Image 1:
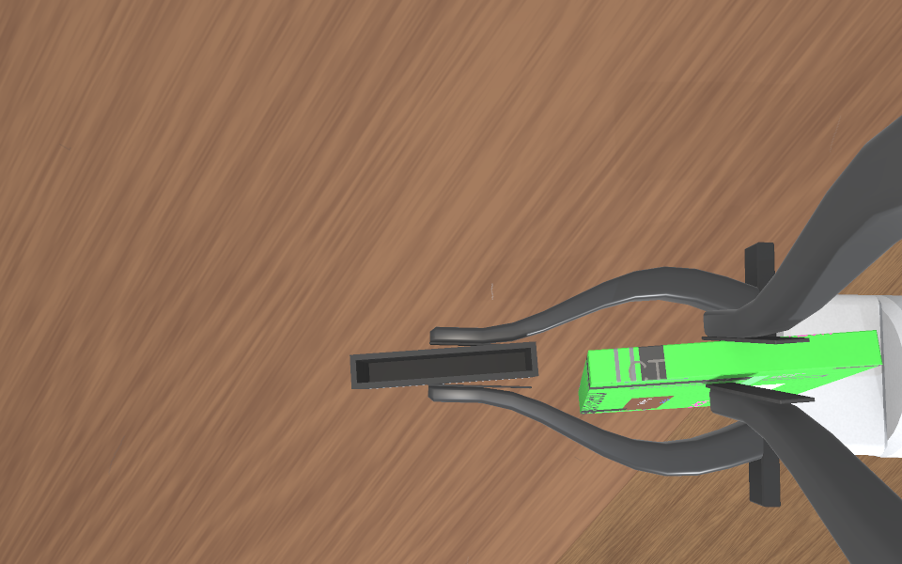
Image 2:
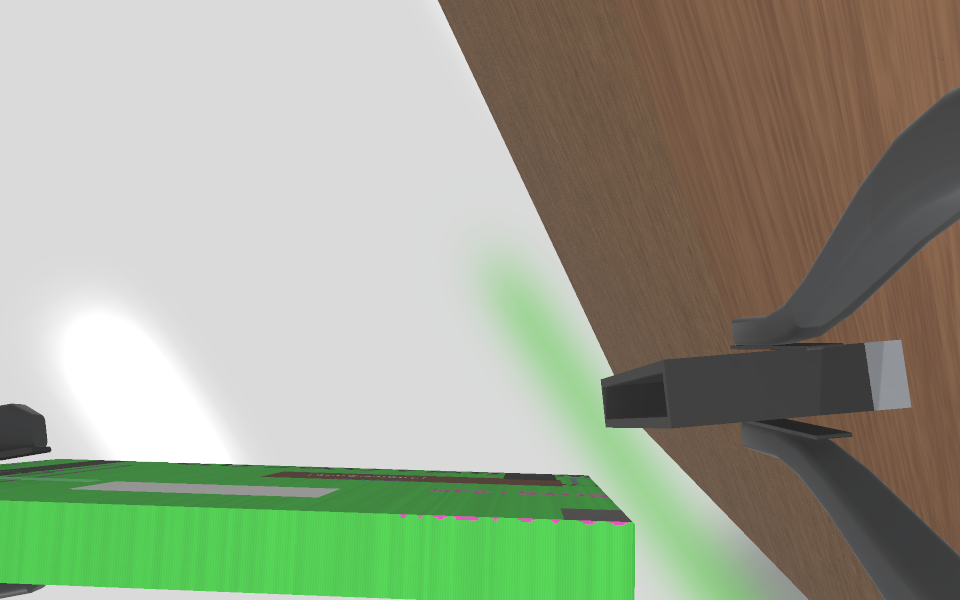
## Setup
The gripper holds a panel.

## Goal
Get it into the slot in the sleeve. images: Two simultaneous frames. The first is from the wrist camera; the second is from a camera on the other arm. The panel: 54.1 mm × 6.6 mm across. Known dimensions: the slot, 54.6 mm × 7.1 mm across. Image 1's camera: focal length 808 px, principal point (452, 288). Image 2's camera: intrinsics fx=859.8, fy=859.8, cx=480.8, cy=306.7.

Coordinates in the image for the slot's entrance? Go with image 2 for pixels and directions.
(629, 399)
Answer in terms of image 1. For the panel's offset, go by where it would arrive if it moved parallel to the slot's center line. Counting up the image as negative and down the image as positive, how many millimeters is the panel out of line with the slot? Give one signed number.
+9.4 mm
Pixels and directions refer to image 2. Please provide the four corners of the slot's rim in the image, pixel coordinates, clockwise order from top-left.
(602, 387), (662, 371), (667, 416), (606, 419)
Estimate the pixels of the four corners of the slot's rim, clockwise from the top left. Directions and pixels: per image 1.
(355, 360), (530, 347), (532, 370), (356, 383)
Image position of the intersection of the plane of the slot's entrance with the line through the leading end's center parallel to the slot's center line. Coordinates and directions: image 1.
(660, 395)
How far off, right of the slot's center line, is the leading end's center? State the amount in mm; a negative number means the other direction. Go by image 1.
+66.6
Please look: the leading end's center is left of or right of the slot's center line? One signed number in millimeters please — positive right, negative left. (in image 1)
+66.6
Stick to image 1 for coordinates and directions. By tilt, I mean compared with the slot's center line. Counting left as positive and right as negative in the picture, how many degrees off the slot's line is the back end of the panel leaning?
6°
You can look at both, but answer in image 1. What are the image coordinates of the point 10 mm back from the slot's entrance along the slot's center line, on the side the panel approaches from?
(442, 364)
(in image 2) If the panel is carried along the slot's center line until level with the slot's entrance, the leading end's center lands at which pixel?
(763, 508)
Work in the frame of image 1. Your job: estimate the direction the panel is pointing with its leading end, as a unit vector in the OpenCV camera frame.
[0.12, 0.23, 0.97]
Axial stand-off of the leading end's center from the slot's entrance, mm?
17.8 mm
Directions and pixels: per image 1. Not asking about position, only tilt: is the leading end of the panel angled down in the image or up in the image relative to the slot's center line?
down
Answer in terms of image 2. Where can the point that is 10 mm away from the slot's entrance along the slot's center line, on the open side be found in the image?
(577, 404)
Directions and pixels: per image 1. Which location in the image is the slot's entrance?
(443, 365)
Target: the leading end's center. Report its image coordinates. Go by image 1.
(674, 396)
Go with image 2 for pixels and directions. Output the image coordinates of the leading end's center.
(605, 522)
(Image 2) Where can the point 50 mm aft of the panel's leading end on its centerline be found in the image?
(163, 507)
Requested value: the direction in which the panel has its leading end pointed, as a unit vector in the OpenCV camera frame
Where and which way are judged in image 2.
[1.00, 0.02, -0.06]
